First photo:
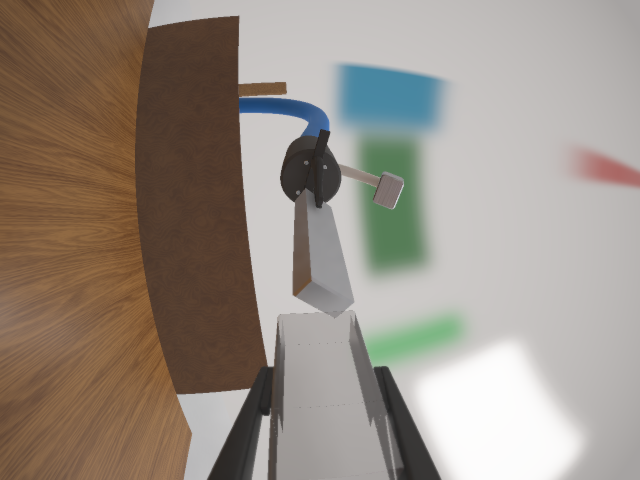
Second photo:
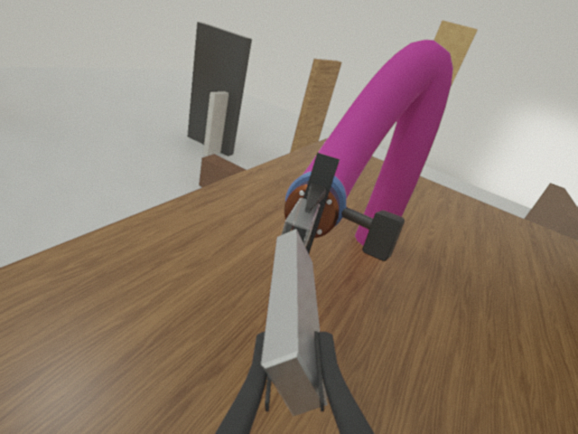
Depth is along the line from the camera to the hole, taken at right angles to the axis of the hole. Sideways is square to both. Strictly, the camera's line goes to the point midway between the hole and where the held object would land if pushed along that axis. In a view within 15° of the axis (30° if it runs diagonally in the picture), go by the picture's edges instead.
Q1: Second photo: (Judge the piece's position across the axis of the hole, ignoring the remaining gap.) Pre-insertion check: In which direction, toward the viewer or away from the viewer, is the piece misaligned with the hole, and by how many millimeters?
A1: Toward the viewer, 5 mm
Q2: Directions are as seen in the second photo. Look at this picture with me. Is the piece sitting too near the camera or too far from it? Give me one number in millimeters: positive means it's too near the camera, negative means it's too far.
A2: +5 mm
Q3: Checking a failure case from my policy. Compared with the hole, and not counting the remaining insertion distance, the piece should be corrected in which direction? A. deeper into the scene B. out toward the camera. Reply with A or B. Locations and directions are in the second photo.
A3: A
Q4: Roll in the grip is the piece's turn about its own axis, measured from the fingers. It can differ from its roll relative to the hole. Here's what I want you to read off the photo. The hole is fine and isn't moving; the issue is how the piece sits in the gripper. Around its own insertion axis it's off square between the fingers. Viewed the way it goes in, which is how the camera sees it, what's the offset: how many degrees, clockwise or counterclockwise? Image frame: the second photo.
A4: 24 degrees counterclockwise
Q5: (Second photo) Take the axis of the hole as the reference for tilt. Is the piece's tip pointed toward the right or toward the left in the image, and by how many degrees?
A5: Toward the left, 10°
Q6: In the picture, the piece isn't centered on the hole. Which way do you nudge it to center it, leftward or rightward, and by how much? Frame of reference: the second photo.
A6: Leftward, 4 mm
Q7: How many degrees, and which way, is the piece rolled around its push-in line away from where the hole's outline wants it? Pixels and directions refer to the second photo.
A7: 40° counterclockwise.
